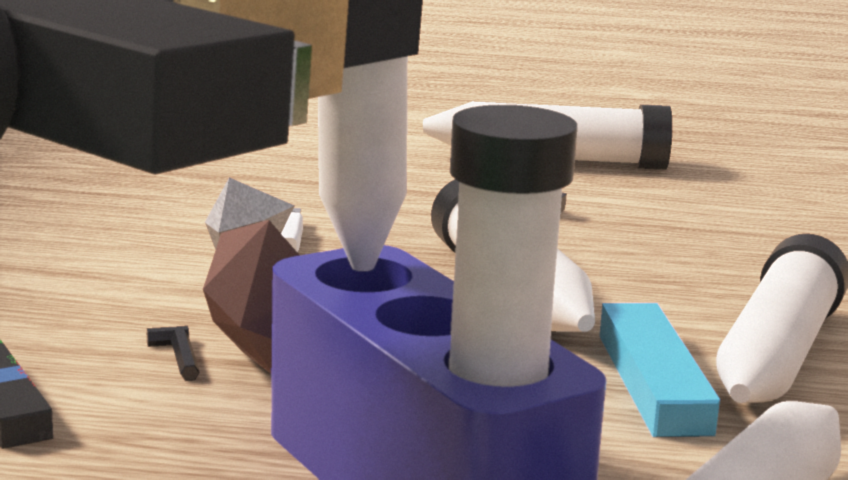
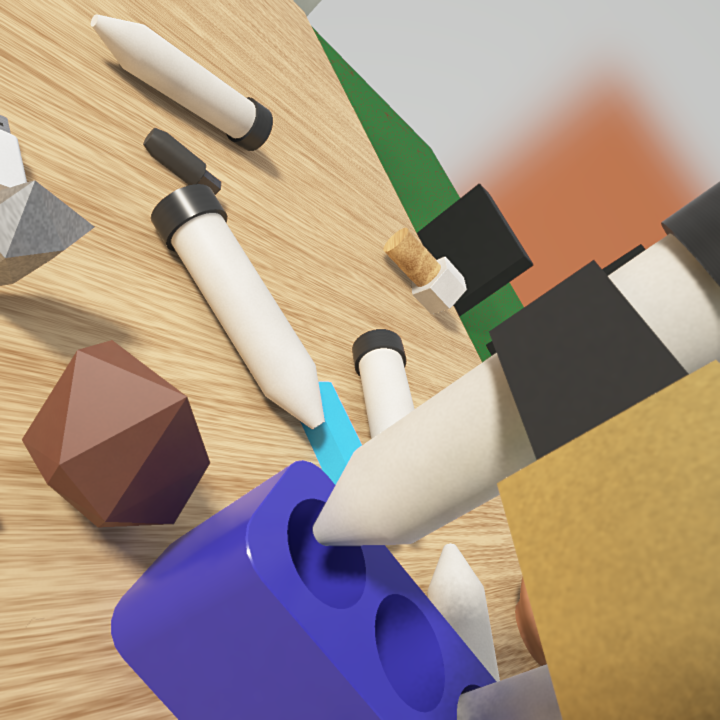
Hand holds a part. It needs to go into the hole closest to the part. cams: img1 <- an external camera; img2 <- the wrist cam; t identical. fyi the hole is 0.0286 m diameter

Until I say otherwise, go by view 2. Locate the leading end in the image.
(322, 533)
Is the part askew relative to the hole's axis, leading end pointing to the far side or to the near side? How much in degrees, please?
2 degrees to the far side
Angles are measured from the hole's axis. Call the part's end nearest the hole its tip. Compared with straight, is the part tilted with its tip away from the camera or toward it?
It's tilted with its tip away from the camera.
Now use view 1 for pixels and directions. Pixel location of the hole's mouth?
(363, 274)
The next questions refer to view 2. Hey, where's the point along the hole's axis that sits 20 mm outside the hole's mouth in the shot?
(388, 518)
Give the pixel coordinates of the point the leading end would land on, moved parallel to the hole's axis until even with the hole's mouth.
(321, 534)
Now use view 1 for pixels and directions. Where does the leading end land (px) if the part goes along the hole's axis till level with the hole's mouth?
(363, 268)
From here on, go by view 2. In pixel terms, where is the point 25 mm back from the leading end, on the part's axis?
(393, 489)
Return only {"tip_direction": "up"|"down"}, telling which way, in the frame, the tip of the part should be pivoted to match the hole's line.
{"tip_direction": "up"}
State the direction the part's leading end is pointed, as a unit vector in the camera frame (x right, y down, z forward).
[-0.71, 0.55, 0.43]
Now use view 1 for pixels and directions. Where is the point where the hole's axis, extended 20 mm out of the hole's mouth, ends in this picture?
(366, 209)
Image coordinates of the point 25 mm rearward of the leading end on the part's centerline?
(362, 186)
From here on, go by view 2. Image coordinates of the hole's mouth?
(328, 551)
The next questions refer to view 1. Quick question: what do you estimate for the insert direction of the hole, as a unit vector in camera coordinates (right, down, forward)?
[-0.04, 0.94, 0.34]
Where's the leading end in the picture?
(363, 267)
